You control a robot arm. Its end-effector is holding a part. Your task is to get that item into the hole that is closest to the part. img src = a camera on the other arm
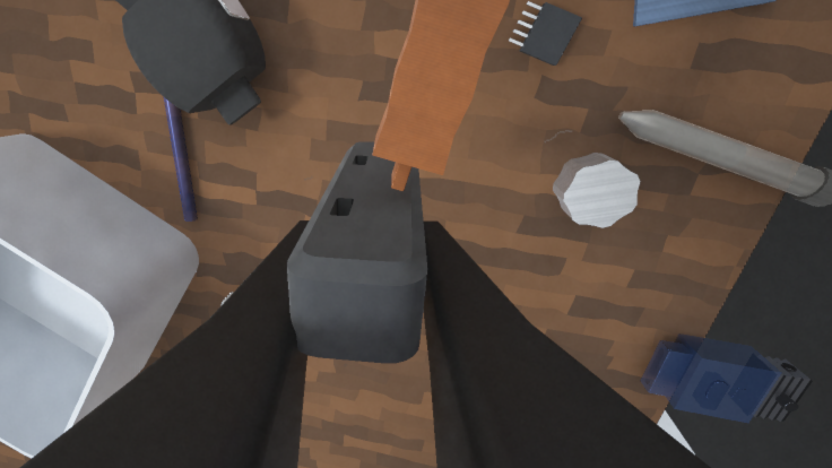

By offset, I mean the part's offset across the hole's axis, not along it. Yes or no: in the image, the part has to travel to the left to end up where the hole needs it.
Yes
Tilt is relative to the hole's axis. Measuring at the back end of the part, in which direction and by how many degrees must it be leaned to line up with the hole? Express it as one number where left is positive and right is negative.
+14°
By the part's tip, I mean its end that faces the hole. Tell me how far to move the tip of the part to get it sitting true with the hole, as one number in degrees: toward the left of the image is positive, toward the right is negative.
-14°
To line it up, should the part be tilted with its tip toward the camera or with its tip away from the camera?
Tilt it 2° with its tip toward the camera.
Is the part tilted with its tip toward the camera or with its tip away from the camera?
It's tilted 2° with its tip away from the camera.
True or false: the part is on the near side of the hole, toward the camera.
False
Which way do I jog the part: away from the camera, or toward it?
toward
